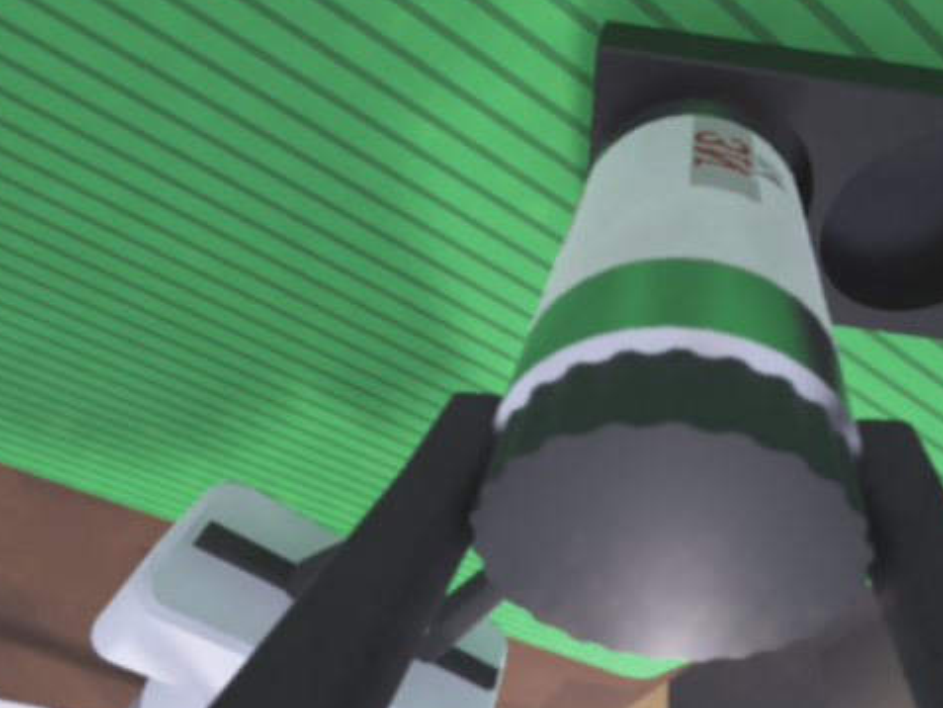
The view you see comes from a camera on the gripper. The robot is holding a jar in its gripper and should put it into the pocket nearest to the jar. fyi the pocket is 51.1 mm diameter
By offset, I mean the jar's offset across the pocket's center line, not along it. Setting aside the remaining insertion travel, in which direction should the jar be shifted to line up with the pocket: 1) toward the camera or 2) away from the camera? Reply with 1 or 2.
2

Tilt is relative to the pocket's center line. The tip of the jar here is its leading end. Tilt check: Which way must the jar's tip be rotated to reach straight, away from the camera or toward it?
The tip must be rotated 5° toward the camera.

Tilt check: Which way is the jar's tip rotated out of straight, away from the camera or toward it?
The tip is rotated 5° away from the camera.

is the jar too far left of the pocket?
yes

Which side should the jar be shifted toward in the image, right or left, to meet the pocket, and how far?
Right, 5 mm

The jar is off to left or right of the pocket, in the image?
Left
